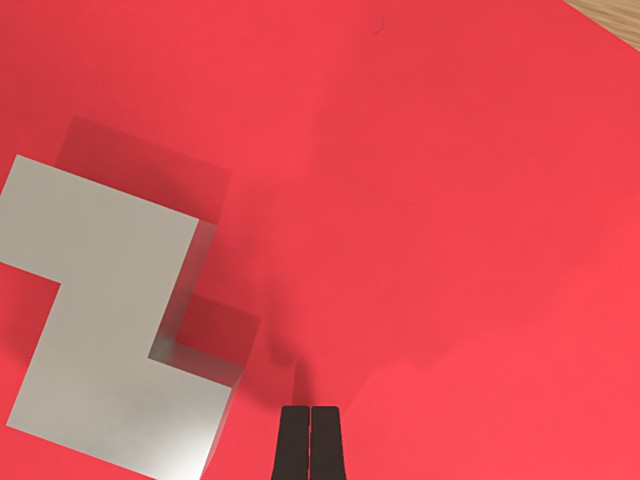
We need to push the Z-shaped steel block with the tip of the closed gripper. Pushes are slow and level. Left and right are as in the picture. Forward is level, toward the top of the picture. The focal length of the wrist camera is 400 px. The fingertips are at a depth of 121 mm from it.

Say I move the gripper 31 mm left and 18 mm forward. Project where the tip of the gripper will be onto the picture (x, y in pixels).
[208, 366]

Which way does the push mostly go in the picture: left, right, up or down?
left

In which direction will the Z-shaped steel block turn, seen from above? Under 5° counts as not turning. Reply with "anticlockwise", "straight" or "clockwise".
straight
